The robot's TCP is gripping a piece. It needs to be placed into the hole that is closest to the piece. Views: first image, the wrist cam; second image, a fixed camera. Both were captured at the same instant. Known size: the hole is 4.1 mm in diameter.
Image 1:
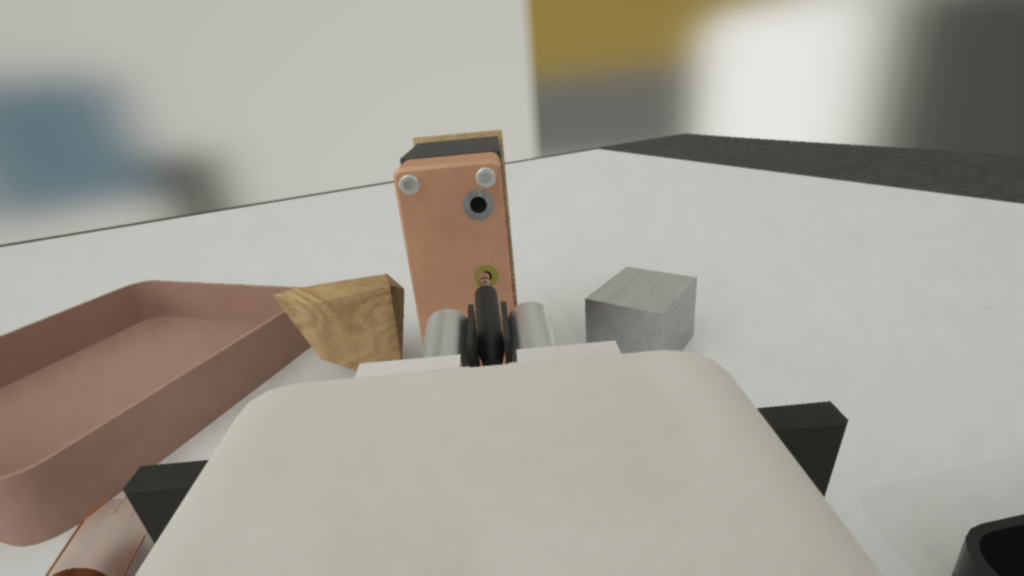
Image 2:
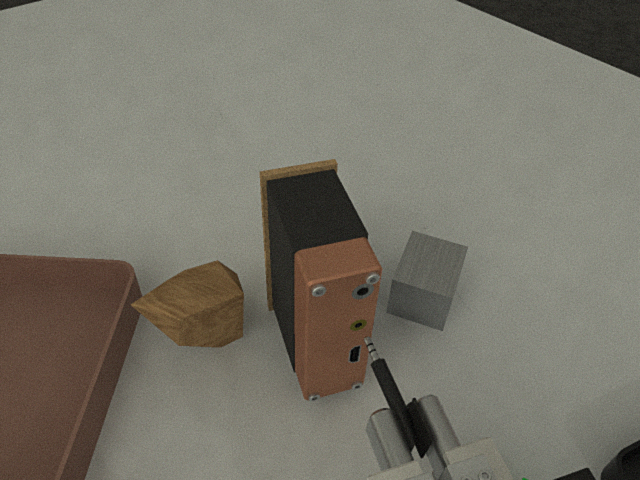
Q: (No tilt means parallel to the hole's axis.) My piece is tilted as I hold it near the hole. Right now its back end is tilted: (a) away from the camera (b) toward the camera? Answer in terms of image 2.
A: a

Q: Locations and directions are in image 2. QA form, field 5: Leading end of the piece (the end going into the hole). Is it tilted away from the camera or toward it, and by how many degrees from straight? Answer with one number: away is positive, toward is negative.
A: -5°

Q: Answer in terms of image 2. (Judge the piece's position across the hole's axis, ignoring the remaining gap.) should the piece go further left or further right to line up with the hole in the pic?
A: further left

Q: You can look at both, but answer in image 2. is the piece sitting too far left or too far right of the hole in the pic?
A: too far right

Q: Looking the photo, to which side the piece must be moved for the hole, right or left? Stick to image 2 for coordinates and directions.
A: Left

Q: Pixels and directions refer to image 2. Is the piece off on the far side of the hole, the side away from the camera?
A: No
